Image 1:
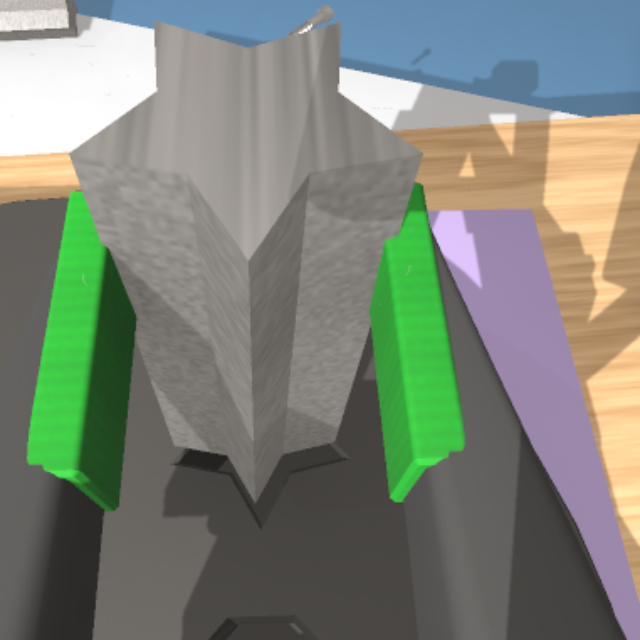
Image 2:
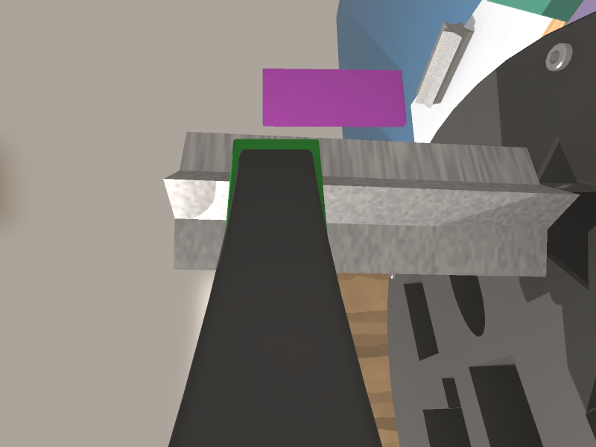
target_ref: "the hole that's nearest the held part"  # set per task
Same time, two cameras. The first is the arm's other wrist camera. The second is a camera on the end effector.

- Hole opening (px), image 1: [260, 432]
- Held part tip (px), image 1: [254, 418]
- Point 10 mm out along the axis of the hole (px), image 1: [258, 417]
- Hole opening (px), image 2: [551, 215]
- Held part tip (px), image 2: [520, 214]
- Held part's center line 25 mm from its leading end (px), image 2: [425, 211]
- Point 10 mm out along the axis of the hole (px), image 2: [513, 215]
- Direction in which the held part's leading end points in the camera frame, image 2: [1.00, 0.03, 0.07]
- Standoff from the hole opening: 7.3 mm
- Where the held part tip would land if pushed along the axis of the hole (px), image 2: [547, 214]
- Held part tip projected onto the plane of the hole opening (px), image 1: [256, 429]
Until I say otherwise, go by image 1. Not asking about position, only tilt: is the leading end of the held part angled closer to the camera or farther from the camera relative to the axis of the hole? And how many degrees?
1° closer
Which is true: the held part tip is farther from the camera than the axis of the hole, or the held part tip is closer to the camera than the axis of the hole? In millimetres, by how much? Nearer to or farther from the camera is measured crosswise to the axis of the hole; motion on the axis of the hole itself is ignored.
0.8 mm farther
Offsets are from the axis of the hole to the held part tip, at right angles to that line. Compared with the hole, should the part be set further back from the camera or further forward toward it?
Further forward
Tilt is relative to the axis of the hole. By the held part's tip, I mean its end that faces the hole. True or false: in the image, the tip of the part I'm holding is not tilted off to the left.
False
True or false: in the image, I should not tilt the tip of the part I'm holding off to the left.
True
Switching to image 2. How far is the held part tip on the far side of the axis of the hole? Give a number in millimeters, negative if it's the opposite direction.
1.1
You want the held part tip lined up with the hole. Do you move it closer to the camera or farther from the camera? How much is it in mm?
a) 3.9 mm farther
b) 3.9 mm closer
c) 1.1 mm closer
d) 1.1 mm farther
c
